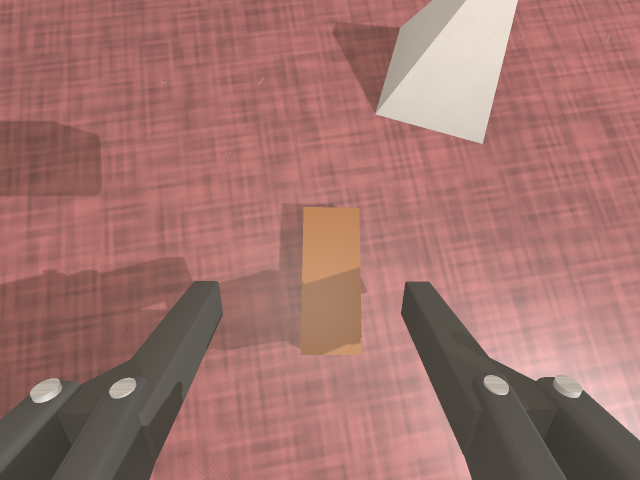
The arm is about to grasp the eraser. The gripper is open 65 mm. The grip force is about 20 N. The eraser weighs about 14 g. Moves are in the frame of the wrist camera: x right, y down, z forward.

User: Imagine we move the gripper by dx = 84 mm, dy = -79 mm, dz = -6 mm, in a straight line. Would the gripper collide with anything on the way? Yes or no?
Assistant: No
